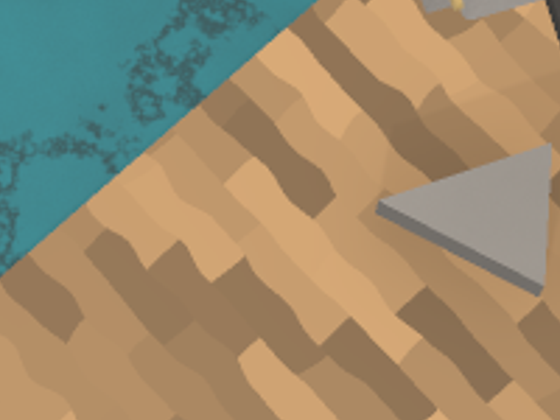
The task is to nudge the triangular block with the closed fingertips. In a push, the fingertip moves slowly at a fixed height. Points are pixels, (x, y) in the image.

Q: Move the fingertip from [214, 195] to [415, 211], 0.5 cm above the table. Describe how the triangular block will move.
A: It slides along with almost no turn.
